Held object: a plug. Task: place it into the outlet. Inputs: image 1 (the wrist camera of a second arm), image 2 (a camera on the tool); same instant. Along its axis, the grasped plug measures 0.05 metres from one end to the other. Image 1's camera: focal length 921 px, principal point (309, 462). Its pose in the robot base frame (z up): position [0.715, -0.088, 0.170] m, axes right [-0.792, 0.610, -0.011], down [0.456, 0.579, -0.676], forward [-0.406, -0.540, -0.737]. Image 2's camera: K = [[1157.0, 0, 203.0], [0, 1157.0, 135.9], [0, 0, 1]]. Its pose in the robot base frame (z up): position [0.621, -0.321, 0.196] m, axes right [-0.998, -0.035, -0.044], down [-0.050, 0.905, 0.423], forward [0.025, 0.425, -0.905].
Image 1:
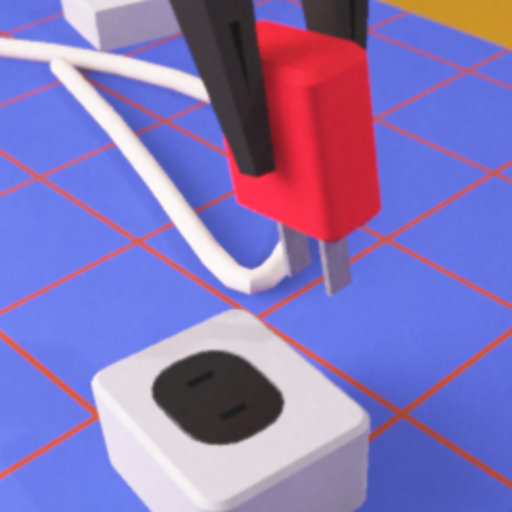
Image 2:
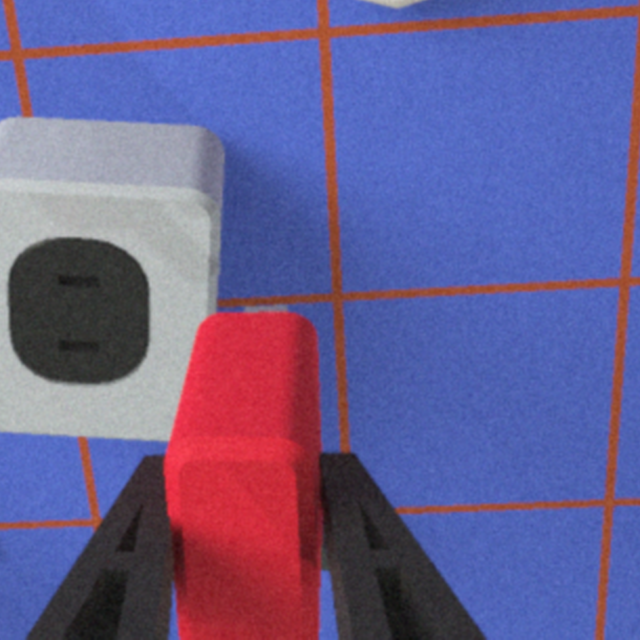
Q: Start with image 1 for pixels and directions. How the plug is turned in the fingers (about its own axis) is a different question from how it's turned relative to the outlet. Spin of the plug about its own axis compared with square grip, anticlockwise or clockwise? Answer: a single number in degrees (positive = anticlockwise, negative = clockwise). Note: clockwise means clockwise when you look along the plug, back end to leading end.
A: 2
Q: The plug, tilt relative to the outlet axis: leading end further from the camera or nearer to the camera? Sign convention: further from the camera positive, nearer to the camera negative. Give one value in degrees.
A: -3
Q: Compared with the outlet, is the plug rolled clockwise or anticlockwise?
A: Anticlockwise
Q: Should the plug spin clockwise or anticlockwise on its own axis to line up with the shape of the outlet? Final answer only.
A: Clockwise
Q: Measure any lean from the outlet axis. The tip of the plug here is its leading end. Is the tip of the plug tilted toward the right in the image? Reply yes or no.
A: yes
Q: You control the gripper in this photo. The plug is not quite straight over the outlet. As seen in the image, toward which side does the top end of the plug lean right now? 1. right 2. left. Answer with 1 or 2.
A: 2
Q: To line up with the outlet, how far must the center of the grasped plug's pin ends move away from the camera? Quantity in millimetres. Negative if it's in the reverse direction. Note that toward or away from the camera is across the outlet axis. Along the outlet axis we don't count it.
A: -21.1
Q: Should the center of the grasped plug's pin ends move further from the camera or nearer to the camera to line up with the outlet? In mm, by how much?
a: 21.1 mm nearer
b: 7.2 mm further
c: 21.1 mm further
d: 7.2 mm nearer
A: a
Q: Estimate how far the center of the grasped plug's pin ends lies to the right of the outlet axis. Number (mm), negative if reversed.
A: 23.1
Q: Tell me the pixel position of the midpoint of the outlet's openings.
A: (217, 394)
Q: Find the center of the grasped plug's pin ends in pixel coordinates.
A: (319, 279)
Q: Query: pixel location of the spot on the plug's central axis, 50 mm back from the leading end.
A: (282, 44)
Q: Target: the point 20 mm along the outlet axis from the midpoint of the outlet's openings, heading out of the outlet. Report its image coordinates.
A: (208, 320)
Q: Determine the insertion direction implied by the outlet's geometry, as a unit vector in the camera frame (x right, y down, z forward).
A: [0.01, 0.68, 0.74]
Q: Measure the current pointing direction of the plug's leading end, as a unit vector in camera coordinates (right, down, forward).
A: [0.14, 0.70, 0.70]
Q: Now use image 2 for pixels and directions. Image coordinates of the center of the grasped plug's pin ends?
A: (268, 346)
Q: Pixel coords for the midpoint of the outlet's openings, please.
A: (78, 314)
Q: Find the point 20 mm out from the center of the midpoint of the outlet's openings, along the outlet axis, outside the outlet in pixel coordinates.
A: (59, 389)
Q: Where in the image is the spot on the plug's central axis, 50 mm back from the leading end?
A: (242, 563)
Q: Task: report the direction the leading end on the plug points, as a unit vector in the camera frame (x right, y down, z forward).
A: [0.11, -0.31, 0.94]
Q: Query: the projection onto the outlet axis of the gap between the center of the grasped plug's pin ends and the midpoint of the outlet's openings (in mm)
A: 12.8 mm
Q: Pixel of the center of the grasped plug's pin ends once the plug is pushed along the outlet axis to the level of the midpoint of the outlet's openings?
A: (268, 300)
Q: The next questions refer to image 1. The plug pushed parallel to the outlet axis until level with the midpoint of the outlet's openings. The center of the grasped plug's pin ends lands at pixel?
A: (319, 325)
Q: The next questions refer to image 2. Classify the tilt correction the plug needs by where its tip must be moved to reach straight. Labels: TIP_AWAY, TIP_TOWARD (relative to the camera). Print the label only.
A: TIP_TOWARD
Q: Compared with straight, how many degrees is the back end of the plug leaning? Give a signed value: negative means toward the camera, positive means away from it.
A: -6°
